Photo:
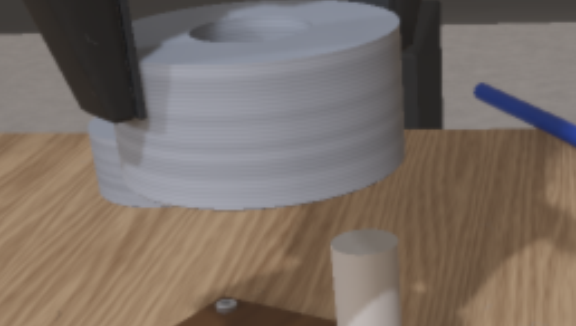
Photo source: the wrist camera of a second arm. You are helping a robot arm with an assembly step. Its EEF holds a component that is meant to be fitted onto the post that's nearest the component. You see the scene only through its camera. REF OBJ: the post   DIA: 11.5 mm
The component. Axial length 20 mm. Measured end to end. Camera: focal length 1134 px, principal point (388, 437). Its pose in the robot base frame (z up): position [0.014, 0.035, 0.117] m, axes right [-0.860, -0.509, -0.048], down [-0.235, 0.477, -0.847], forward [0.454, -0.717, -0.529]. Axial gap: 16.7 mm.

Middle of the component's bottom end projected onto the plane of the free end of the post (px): (275, 261)
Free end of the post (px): (364, 241)
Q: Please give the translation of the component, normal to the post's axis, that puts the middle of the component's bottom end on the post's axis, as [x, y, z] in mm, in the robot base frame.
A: [-9.1, -13.0, 0.0]
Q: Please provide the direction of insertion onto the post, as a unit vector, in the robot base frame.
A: [0.00, 0.00, -1.00]
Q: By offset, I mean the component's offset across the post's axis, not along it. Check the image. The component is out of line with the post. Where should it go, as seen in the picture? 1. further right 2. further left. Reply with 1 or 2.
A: 1
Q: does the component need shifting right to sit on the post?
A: yes
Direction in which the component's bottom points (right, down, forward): [0.05, 0.85, 0.52]
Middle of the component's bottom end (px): (265, 162)
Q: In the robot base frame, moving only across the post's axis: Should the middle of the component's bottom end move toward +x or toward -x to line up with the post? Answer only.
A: -x
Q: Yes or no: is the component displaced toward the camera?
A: Yes
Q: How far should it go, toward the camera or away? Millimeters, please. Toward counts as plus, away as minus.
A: -5.3 mm
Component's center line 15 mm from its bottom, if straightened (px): (254, 64)
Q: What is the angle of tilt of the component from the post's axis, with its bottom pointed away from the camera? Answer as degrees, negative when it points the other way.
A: -1
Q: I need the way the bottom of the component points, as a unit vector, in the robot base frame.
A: [-0.01, 0.01, -1.00]
